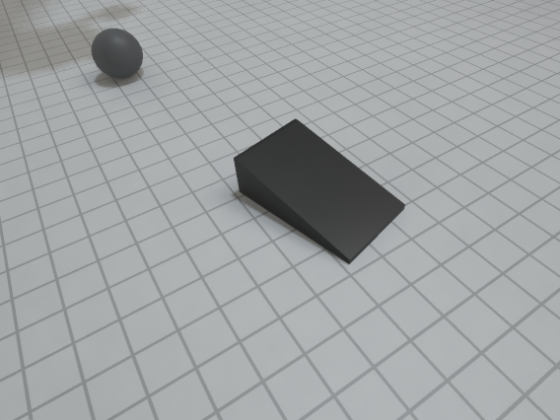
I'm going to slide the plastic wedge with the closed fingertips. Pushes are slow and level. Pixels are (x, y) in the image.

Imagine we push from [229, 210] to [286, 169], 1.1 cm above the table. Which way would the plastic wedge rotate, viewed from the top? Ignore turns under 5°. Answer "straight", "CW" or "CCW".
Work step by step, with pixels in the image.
In the image, it goes mostly right.
The center of mass is at [305, 180]. Projected to the push's height, it's at [305, 174].
The push's line passes above the center of mass.
Pushing right, above the center of mass, turns it clockwise.
Answer: CW
